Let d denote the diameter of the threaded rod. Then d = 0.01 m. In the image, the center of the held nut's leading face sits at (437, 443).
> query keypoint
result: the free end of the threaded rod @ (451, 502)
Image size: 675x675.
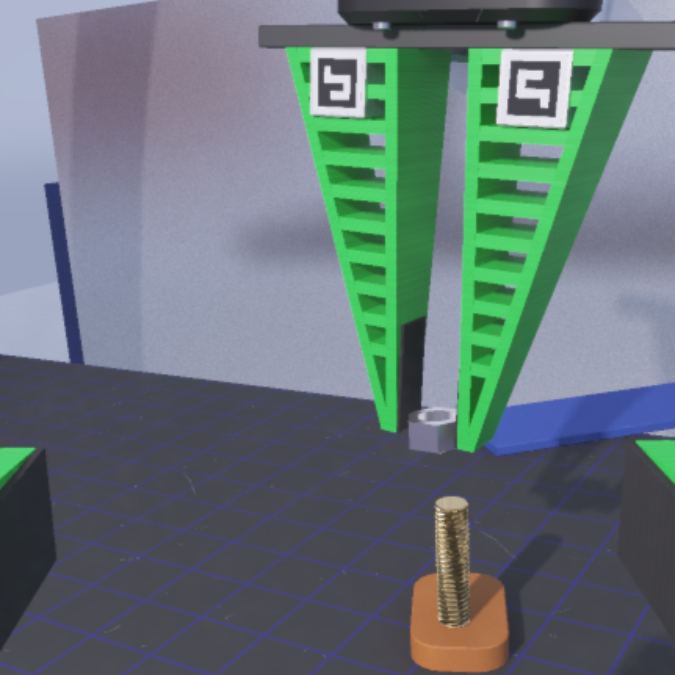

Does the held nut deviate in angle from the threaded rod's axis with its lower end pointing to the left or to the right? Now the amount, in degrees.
Right, 1°
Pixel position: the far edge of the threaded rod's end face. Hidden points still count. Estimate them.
(451, 496)
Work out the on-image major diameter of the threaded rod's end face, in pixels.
33 px
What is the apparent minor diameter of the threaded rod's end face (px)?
13 px
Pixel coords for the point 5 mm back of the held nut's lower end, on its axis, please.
(436, 427)
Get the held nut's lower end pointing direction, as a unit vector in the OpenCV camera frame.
[0.08, 0.96, 0.27]
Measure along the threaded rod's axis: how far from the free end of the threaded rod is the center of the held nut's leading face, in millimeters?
18.3 mm
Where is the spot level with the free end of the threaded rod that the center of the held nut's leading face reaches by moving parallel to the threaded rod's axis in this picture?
(439, 501)
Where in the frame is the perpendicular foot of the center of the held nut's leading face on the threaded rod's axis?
(450, 444)
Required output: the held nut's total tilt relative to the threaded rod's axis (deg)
2°
